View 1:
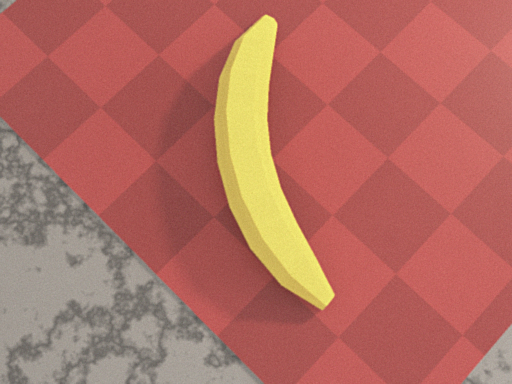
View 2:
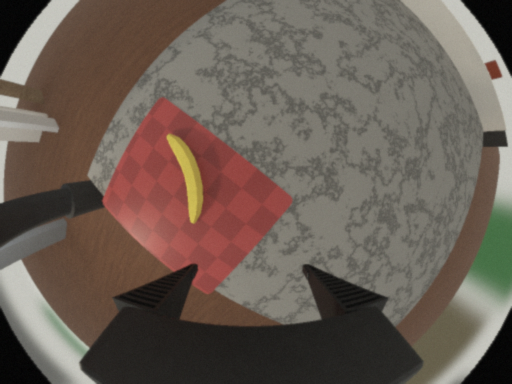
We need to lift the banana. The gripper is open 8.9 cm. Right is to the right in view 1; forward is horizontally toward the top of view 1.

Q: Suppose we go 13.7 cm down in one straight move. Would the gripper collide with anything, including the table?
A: No.
